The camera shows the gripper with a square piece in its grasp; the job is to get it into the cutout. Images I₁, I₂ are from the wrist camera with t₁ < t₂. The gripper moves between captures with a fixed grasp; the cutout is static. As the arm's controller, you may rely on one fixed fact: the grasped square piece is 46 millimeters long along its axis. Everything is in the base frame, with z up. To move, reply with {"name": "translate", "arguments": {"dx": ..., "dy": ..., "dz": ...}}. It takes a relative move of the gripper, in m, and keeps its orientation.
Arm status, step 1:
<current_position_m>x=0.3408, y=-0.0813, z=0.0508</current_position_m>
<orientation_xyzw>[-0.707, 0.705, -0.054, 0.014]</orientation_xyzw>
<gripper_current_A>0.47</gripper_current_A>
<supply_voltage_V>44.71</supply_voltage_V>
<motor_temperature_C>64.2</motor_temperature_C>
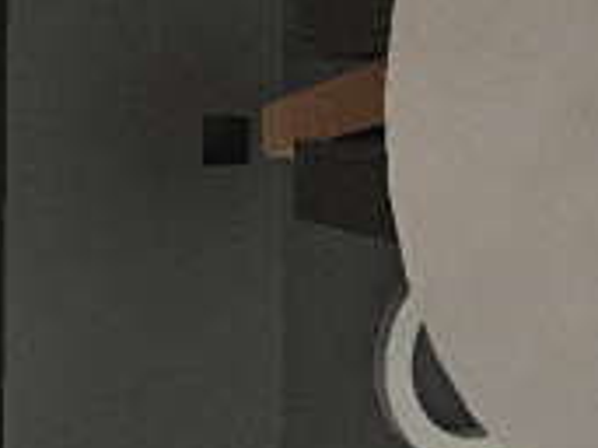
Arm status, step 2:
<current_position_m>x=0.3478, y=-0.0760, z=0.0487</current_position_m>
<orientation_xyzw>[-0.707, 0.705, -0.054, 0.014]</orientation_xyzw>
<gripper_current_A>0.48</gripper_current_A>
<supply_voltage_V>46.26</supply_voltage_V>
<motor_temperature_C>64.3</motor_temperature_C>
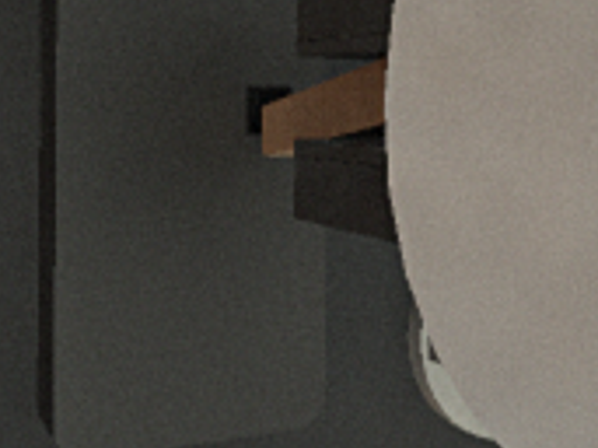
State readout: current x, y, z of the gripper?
x=0.3478, y=-0.0760, z=0.0487
